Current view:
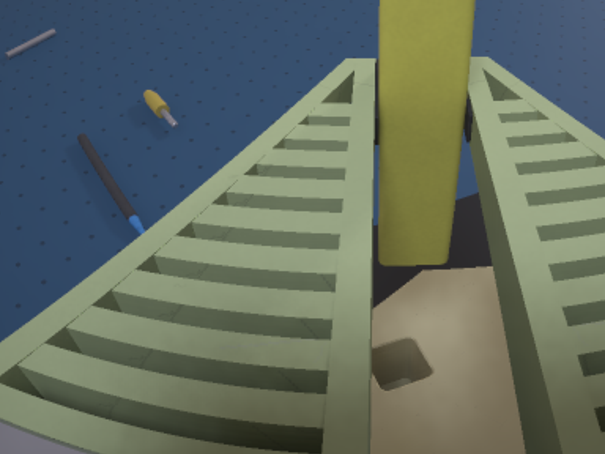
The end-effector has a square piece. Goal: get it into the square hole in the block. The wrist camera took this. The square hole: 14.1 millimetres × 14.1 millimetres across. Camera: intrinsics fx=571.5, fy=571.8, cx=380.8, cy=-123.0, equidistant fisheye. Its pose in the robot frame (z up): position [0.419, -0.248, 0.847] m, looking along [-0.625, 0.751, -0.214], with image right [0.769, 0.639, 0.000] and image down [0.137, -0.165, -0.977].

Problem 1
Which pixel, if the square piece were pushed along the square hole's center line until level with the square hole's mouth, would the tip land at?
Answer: [405, 359]
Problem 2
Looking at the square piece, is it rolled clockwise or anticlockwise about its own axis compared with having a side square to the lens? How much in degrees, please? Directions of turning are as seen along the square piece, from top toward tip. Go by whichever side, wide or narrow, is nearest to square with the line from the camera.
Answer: Anticlockwise, 5°
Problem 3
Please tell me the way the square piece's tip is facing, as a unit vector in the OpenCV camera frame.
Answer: [0.00, 0.97, 0.26]
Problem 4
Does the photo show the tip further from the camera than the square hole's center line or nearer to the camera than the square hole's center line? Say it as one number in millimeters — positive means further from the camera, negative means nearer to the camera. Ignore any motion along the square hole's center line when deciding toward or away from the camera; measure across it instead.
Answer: 1
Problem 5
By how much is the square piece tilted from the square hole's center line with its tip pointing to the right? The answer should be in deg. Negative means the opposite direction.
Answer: 0
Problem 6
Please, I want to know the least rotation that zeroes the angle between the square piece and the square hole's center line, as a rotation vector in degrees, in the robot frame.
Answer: [-2, -2, 0]
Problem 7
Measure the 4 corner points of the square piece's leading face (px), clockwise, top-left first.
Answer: [381, 220], [439, 219], [444, 263], [381, 264]
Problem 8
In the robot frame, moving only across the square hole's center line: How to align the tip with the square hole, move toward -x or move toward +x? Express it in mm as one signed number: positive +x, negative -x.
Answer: -1
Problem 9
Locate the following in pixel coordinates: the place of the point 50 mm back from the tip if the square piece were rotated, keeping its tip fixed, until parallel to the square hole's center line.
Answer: [420, 28]
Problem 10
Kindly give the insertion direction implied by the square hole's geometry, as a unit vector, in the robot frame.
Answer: [0.00, 0.00, -1.00]
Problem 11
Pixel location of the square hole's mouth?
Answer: [397, 362]
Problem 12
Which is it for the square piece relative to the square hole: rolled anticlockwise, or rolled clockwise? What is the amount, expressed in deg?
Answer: Clockwise, 23°
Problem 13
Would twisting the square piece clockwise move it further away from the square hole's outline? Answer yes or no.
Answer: Yes
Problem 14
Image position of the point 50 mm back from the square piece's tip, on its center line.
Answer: [423, 35]
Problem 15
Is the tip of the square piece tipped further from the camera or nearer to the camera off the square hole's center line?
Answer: Further
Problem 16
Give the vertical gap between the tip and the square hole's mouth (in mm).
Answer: 51 mm
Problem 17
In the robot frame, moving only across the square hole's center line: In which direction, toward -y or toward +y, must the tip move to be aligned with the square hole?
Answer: -y
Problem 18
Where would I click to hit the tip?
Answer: [412, 241]
